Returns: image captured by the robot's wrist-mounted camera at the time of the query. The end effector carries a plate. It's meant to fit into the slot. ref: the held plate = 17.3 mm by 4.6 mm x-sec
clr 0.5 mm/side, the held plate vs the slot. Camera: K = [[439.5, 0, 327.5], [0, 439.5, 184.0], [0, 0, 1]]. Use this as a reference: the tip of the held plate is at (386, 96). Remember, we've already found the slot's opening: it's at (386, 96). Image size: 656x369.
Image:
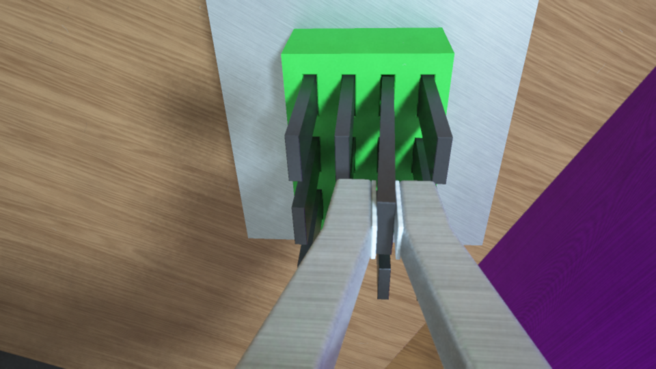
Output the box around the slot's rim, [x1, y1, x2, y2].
[379, 74, 394, 116]
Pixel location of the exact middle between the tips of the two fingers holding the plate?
(384, 195)
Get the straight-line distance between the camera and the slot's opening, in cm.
18.5 cm
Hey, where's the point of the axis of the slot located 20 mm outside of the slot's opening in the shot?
(388, 118)
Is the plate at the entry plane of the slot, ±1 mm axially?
yes
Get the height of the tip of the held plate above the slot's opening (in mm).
0 mm
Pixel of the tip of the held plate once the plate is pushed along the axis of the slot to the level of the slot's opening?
(386, 96)
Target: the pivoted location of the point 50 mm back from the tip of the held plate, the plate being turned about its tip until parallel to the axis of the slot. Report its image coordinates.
(391, 161)
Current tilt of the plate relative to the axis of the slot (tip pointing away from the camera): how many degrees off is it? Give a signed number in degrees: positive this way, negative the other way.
0
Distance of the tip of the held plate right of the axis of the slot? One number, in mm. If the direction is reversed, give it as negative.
0
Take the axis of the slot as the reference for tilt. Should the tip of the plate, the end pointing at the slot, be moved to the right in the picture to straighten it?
No
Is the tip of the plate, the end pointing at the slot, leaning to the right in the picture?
Yes
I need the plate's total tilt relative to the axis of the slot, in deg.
2 degrees
